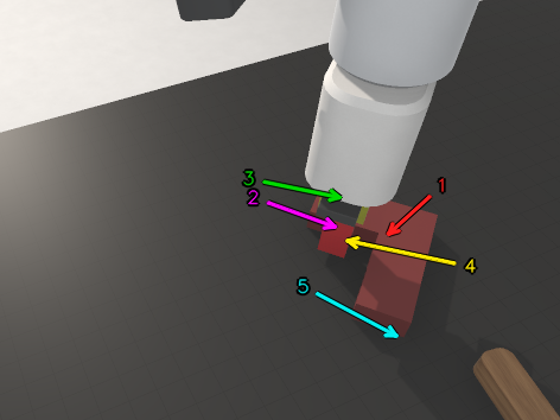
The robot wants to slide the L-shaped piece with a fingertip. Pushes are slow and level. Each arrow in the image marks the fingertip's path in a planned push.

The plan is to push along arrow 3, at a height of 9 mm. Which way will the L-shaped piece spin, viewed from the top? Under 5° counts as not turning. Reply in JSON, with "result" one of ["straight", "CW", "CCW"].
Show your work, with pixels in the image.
The push goes from (264, 181) to (339, 197).
In the image, it goes mostly right.
The center of mass is at (378, 246).
The push's line passes above the center of mass.
Pushing right, above the center of mass, turns it clockwise.
Answer: {"result": "CW"}
